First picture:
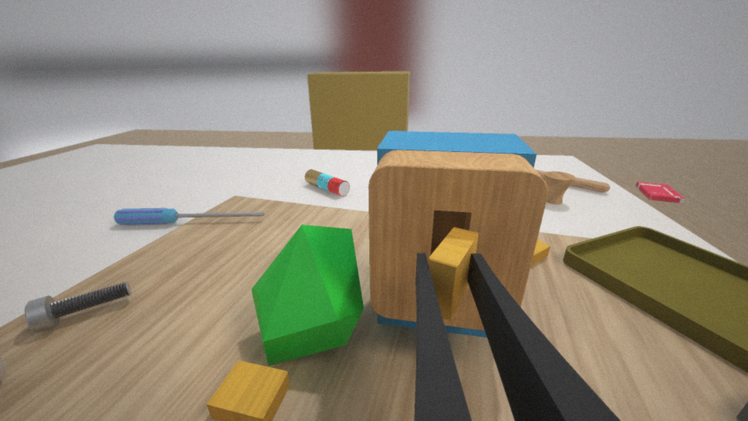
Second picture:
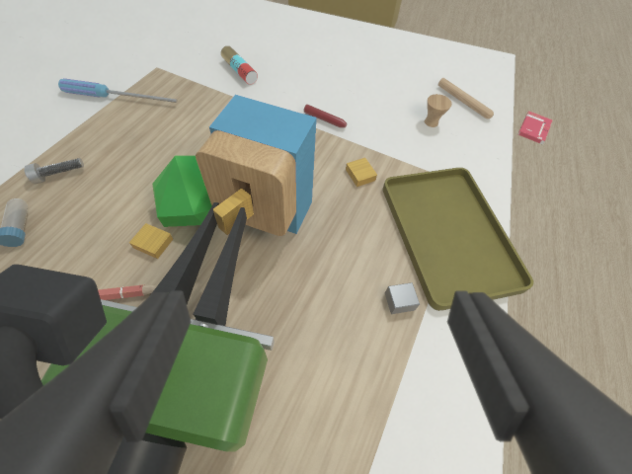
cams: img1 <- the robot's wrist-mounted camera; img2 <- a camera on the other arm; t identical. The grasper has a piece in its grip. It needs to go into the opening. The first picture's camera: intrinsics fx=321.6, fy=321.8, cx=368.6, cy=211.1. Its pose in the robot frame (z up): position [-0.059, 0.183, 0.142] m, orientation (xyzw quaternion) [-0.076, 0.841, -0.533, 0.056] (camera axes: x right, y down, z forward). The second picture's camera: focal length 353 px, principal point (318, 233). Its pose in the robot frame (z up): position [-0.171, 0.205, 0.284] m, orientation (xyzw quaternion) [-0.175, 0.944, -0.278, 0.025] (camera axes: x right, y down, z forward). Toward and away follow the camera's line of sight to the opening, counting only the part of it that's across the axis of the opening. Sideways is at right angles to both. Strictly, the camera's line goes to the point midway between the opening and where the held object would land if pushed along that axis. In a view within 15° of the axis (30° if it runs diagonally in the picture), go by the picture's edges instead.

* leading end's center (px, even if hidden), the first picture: (463, 254)
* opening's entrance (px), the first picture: (449, 241)
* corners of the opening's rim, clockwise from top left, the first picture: (434, 210), (471, 212), (463, 270), (429, 267)
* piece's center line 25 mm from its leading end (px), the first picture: (442, 287)
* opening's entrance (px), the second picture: (243, 192)
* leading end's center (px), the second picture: (248, 201)
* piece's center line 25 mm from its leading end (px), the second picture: (222, 221)
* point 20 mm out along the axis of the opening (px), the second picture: (230, 212)
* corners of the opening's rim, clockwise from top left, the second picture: (231, 177), (249, 183), (253, 206), (236, 201)
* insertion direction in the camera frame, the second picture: [0.34, -0.78, 0.52]
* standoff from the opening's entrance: 4 mm
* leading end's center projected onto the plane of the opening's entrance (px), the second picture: (250, 197)
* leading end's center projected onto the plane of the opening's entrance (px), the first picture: (462, 249)

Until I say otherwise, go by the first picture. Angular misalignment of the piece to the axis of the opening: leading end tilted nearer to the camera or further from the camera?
further

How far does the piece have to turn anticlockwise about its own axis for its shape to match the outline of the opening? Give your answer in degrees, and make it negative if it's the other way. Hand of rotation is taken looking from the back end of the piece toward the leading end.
0.0

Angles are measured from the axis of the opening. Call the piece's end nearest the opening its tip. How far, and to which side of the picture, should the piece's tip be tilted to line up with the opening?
20.0° to the left

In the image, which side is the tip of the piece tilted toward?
Right

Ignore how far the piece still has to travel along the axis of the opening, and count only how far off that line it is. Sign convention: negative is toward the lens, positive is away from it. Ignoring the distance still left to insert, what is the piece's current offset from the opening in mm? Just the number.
4

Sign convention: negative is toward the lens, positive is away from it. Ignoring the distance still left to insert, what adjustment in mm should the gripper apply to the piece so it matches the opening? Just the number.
-4

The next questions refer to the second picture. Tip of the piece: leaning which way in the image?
Right
